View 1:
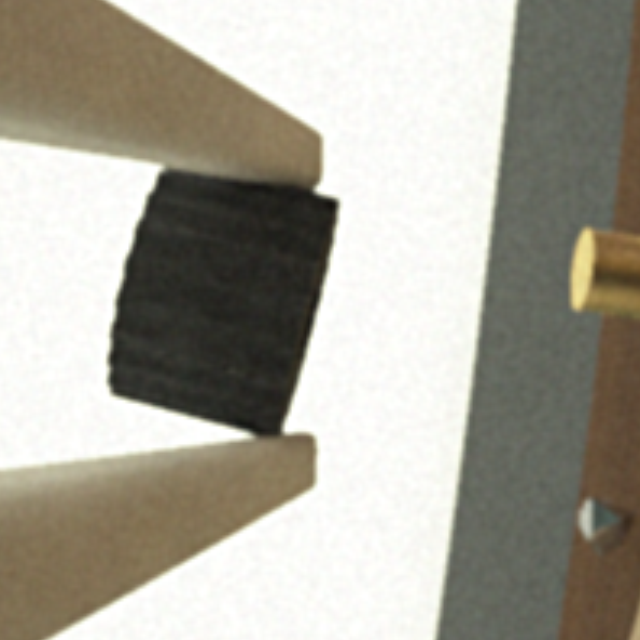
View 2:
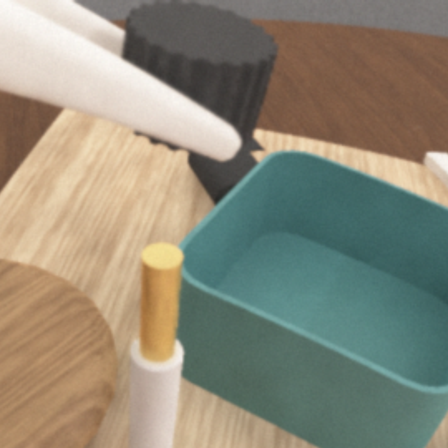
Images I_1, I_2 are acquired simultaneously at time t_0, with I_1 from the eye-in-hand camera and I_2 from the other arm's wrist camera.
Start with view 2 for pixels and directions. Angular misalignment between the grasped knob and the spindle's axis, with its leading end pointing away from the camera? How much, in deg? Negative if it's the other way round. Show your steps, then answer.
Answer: If it were straight, the grasped knob would be seen about 64° from end-on
It's seen about 59° from end-on
Its back end leans 64 - 59 = 5° toward the camera, so its leading end points away from the camera
So: 5
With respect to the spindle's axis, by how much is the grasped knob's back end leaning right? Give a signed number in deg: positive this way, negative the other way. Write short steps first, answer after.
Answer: Leading end at (185, 114)
10 mm back along its center line: (196, 64)
If it were straight, that would be at (188, 60)
The difference has a component of 8.2 px right
At about 6.27 px/mm, that's 8.2 / 6.27 = 1.3 mm
Its back end leans asin(1.3 / 10) = 7° that way, so its leading end points left
So: 7
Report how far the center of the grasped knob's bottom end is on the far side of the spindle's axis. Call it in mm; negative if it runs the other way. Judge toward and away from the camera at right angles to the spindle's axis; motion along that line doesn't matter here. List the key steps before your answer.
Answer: View 2: leading end at (185, 114), spindle at (162, 255)
View 1: leading end at (310, 320), spindle at (582, 269)
Let g be the gap along the axis, d the offset away from view 2's camera, and s the offset to the right in view 2
s ≈ 2.8 mm
In view 2 it looks 24.5 mm out along the axis: 0.78 g + 0.62 d - 0.01 s = 24.5
In view 1 it looks 8.4 mm across the axis (down is positive): 0.99 d - 0.13 s = 8.4
Solving: g = 24.4 mm, d = 8.9 mm
So: 8.9
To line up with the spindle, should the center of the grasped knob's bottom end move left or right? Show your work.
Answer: Leading end at (185, 114), spindle at (162, 255)
Gap along the axis ≈ 24.3 mm
Pushed straight on, it lands at (178, 228)
Its miss has a component of 14.8 px right
Scale that way ≈ 5.35 px/mm
Offset = 14.8 / 5.35 = 2.8 mm
So: left
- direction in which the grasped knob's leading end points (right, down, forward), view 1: [0.96, 0.25, -0.09]
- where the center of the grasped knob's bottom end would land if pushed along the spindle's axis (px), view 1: (560, 354)
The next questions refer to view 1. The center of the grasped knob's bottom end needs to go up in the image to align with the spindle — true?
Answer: yes
